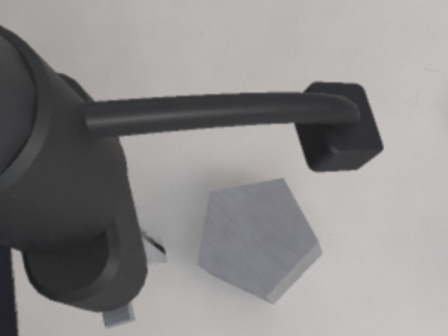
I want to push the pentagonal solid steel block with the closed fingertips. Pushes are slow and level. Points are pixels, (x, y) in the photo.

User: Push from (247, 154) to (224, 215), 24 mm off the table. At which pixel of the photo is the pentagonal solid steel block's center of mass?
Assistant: (259, 240)

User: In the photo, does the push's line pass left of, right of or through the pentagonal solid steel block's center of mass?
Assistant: Left of it

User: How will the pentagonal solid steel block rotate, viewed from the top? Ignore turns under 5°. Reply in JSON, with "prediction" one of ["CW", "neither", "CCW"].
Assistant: {"prediction": "CCW"}
